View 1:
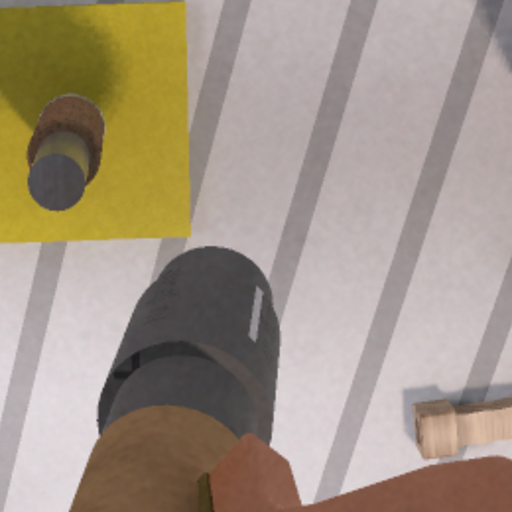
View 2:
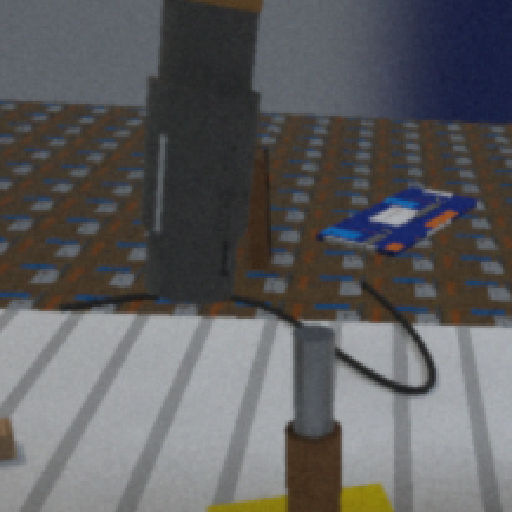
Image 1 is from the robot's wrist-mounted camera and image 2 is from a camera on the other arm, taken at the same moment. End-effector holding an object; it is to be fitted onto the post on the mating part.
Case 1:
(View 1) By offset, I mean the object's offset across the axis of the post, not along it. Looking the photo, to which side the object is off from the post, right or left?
Right
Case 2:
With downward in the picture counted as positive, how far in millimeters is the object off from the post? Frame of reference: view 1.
+20.3 mm
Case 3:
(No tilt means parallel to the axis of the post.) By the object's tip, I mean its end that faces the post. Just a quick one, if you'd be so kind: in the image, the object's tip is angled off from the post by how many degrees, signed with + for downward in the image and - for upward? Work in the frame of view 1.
-4.0°
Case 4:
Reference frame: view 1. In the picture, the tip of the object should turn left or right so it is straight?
left
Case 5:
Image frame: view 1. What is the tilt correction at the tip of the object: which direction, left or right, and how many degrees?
Left, 8.2°
